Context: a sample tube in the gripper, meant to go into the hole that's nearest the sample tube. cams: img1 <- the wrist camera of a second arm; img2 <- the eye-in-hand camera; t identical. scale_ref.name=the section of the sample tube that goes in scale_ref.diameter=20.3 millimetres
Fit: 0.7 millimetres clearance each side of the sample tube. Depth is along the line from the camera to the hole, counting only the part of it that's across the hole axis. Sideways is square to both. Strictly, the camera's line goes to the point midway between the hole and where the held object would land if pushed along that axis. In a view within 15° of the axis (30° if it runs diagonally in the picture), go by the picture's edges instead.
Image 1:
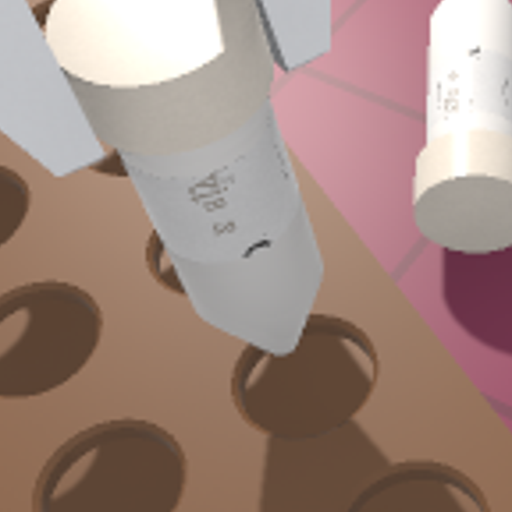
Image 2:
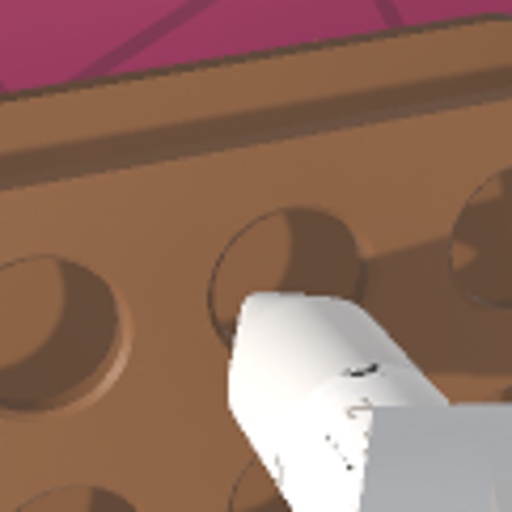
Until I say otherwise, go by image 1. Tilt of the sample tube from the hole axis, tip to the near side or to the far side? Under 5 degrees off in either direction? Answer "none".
none
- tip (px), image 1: (282, 342)
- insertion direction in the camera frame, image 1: [0.06, 0.61, 0.79]
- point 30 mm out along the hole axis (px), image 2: (380, 396)
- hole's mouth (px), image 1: (304, 374)
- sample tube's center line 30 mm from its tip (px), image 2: (345, 422)
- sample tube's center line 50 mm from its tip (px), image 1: (199, 135)
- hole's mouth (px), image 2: (294, 288)
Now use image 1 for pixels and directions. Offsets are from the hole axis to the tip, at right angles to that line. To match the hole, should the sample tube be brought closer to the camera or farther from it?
Closer
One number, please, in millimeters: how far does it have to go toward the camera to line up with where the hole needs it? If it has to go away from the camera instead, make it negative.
+5.6 mm
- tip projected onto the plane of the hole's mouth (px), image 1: (286, 351)
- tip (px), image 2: (259, 309)
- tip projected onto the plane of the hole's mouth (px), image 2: (252, 300)
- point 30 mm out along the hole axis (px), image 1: (261, 263)
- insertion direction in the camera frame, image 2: [-0.30, -0.39, 0.87]
